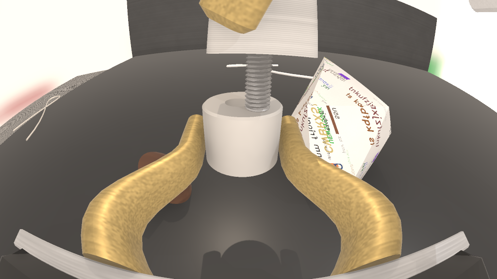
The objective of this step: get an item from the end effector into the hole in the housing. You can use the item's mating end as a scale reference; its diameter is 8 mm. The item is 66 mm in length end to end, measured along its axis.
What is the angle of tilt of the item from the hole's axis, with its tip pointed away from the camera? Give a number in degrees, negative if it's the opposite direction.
0

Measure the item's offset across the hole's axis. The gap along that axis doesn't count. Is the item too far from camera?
No

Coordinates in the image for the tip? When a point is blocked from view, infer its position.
[257, 107]

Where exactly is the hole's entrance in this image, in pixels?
[237, 102]

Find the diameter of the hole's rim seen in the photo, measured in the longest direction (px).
25

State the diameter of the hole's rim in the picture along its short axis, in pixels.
8

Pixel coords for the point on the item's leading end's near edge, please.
[257, 112]

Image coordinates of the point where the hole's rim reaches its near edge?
[236, 106]

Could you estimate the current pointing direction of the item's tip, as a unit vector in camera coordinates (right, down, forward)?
[-0.02, 0.87, 0.49]

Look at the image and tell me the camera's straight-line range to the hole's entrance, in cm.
7.0 cm

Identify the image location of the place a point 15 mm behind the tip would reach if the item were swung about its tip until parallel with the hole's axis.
[259, 59]

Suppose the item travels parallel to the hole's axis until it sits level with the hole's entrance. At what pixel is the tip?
[257, 108]
